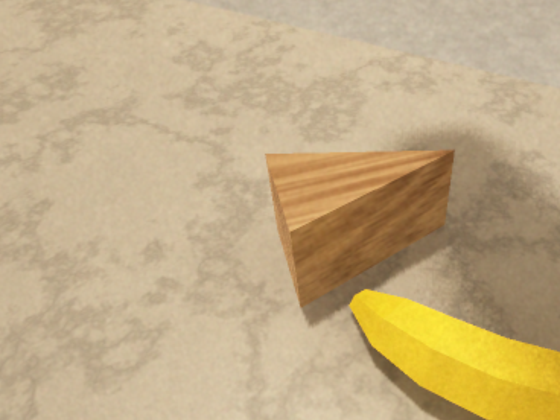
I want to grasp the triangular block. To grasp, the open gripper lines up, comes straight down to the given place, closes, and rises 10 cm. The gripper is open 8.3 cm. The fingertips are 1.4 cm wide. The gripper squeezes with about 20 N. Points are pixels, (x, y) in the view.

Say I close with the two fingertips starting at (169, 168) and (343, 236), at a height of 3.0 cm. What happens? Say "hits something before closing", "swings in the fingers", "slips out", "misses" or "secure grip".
hits something before closing
